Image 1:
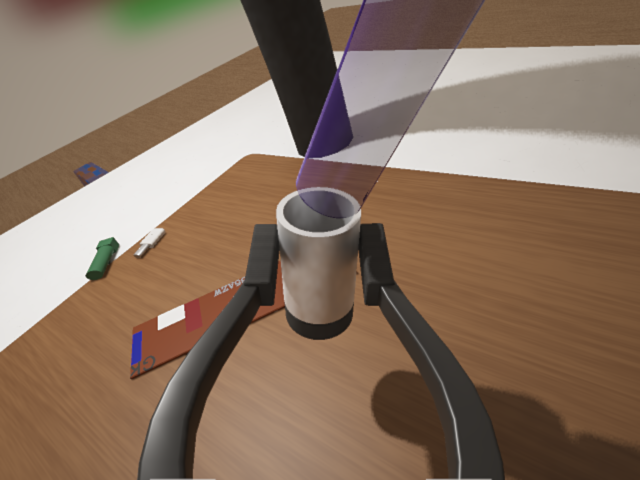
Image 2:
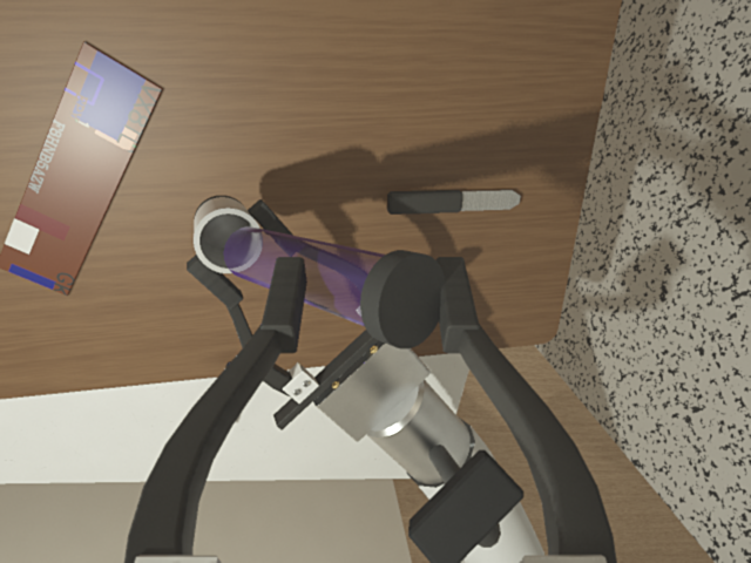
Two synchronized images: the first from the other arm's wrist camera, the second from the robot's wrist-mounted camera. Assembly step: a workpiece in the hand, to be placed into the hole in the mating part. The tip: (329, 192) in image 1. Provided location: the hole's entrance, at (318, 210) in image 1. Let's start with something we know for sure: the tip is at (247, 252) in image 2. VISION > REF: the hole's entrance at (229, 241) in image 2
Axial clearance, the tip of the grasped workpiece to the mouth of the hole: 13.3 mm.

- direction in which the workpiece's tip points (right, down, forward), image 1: [-0.30, 0.59, 0.75]

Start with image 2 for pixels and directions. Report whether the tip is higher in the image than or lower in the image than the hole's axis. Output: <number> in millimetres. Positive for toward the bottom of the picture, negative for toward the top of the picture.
3.5

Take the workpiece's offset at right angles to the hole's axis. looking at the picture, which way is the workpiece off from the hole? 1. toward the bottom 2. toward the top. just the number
1
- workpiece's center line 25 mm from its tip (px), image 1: (354, 140)
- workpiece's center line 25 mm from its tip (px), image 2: (272, 259)
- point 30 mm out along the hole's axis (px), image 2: (233, 254)

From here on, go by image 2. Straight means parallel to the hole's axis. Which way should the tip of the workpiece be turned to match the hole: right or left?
Right

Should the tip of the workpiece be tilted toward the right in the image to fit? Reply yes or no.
yes

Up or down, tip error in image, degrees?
Down 2°

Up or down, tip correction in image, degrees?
Up 2°
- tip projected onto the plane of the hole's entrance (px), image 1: (328, 221)
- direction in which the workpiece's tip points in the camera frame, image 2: [-0.66, -0.18, 0.73]
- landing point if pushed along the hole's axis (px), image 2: (245, 247)
